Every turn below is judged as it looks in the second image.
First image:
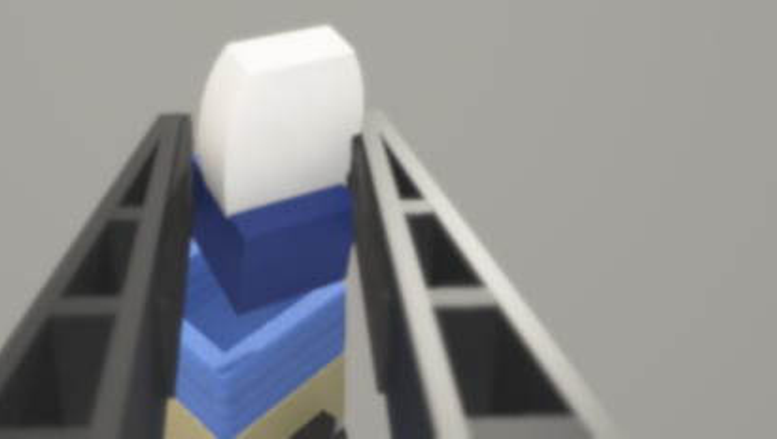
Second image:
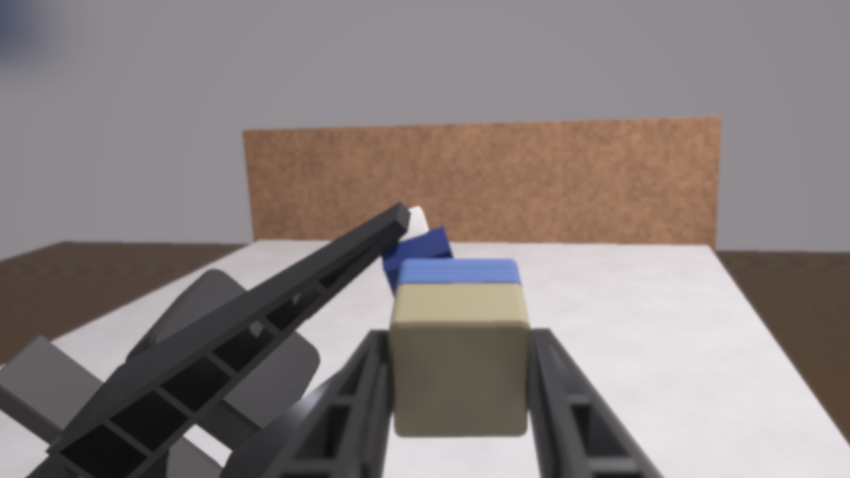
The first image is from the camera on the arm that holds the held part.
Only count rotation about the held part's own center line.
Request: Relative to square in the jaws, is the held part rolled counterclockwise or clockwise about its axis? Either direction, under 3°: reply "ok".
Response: clockwise
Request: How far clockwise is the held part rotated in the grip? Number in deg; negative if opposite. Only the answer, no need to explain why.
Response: 26
